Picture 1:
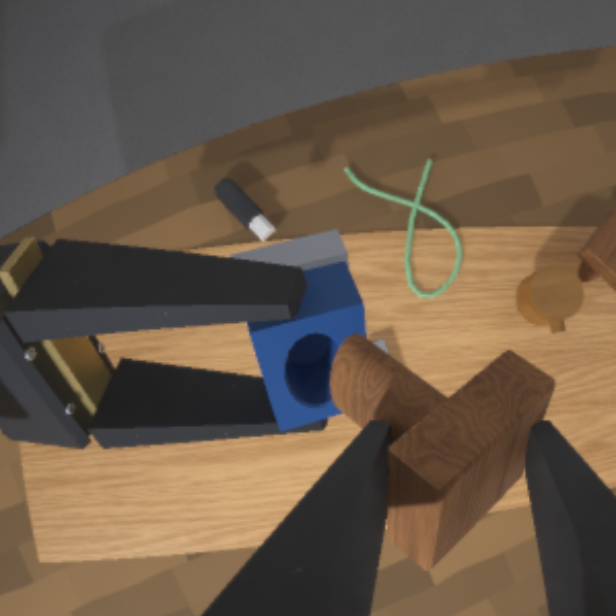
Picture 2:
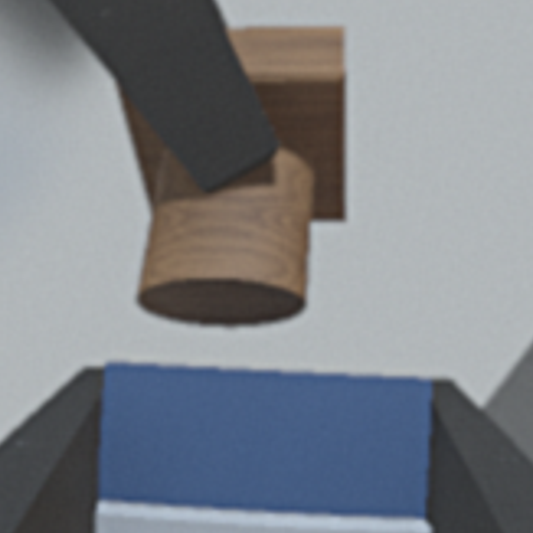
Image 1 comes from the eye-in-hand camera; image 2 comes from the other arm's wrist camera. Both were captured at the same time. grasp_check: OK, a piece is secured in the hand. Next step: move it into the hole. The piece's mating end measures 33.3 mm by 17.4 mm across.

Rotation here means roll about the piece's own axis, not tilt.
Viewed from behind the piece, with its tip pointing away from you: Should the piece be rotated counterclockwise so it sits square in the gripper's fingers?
yes
